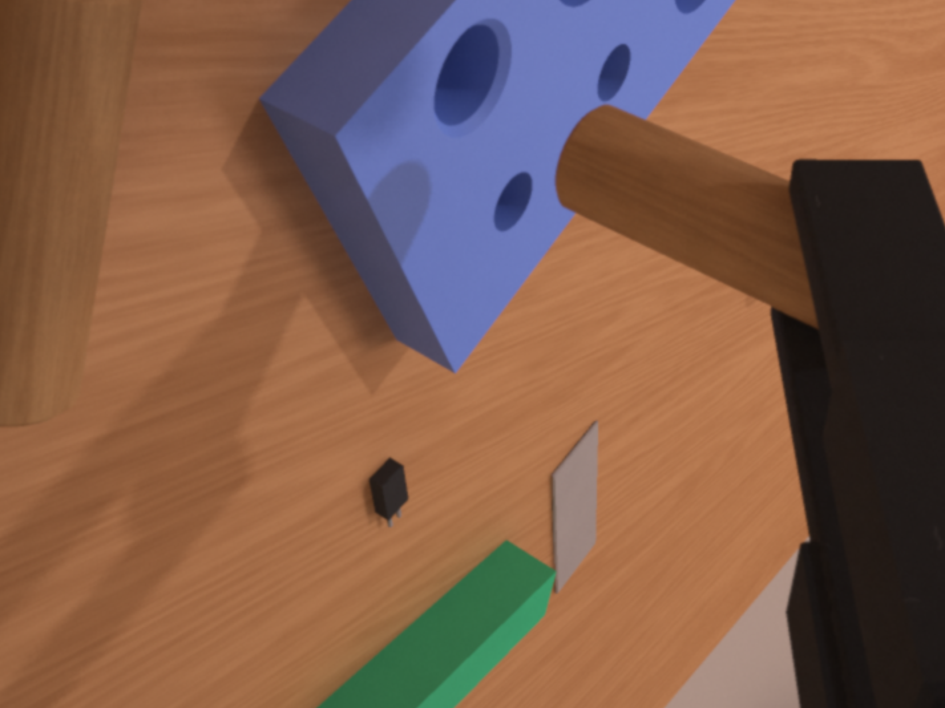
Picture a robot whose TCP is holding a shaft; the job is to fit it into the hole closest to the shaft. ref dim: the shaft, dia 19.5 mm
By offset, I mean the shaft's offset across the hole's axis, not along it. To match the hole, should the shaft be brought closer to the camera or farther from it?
Farther

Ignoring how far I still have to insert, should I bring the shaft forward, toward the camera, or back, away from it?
I should bring it back.

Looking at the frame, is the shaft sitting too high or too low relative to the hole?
Too low

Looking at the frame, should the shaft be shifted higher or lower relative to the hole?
Higher

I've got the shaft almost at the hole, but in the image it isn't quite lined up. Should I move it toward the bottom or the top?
top
